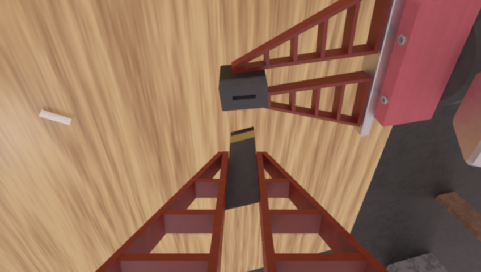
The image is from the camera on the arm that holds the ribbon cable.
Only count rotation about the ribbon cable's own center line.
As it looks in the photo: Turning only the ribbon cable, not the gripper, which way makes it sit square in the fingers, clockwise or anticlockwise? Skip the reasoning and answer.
Clockwise
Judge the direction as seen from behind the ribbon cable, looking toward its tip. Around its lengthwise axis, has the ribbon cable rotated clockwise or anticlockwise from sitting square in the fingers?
Anticlockwise
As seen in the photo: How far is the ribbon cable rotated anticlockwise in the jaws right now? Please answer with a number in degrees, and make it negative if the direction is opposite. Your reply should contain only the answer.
+17
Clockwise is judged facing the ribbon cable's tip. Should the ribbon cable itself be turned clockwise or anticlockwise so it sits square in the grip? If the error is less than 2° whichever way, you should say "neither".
Anticlockwise
